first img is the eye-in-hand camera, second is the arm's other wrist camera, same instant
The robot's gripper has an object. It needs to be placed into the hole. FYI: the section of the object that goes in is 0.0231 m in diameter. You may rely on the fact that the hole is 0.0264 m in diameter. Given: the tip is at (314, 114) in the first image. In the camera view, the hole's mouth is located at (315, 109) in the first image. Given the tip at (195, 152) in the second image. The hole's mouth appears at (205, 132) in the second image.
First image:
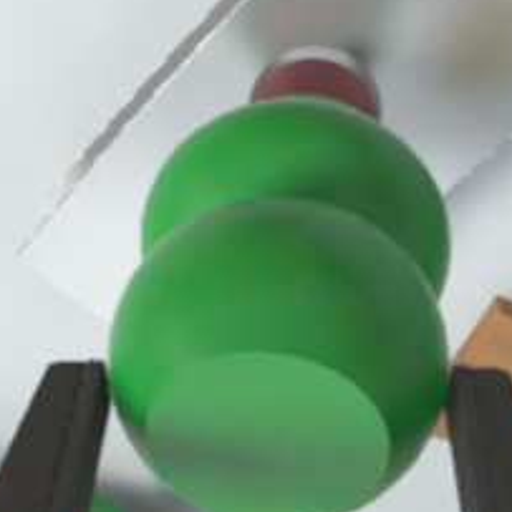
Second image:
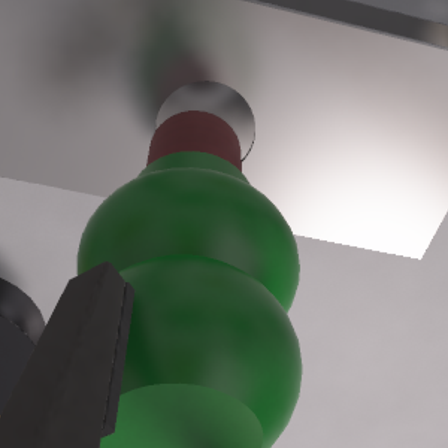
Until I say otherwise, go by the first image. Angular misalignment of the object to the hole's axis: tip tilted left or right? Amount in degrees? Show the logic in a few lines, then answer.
Tip at (314, 114)
50 mm back along its center line: (293, 254)
If it were straight, that would be at (306, 265)
The difference has a component of 13.4 px left
At about 7.29 px/mm, that's 13.4 / 7.29 = 1.8 mm
Its back end leans asin(1.8 / 50) = 2° that way, so its tip points right
=> right, 2°
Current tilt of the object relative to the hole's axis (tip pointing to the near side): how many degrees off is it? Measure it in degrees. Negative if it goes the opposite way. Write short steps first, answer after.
If it were straight, the object would be seen about 25° from end-on
It's seen about 23° from end-on
Its back end leans 25 - 23 = 2° to the near side, so its tip points to the far side
=> -2
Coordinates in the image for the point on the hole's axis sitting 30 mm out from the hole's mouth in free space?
(311, 182)
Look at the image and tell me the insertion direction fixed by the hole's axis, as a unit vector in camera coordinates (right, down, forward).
[0.04, -0.60, 0.80]
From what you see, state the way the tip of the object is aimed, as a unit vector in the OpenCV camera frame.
[0.07, -0.57, 0.82]
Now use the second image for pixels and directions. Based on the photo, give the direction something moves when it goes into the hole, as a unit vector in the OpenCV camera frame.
[0.02, -0.66, 0.75]
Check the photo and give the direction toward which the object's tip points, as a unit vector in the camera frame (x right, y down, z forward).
[0.03, -0.69, 0.72]
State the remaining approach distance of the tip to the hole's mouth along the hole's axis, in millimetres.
8.9 mm
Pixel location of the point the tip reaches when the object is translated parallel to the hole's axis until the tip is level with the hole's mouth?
(195, 137)
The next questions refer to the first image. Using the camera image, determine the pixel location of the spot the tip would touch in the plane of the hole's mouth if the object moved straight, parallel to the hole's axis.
(315, 95)
